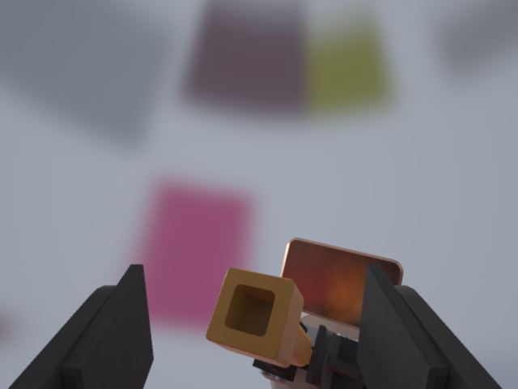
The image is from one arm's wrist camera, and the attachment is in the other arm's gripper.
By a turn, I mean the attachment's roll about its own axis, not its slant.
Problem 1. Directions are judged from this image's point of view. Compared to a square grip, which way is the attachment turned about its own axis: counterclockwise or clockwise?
Counterclockwise
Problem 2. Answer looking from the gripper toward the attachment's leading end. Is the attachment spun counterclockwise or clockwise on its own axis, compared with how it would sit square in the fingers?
Clockwise
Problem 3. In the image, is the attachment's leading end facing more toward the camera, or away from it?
Toward
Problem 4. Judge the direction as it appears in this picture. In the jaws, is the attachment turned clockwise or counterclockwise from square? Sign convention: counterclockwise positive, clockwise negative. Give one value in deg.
4
